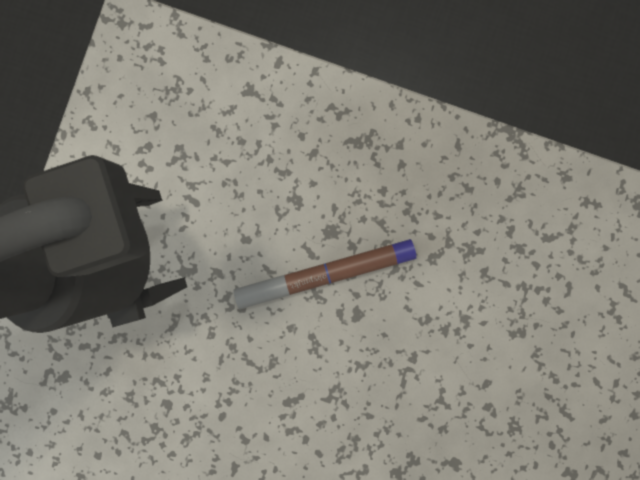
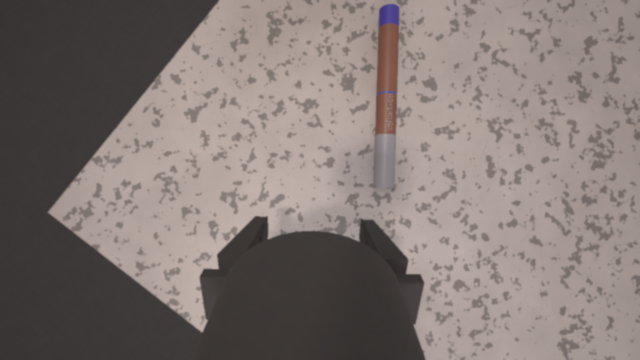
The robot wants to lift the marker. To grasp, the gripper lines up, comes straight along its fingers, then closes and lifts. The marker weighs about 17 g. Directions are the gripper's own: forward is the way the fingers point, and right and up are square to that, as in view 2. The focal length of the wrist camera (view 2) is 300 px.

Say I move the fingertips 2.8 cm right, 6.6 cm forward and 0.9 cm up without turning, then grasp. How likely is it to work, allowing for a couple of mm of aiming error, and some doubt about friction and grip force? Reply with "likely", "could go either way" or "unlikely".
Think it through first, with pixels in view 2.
Open fingertips: (318, 171) and (386, 173)
Their height above the table: 0.8 cm
Way in: a finger hits the marker at (389, 186).
Answer: unlikely
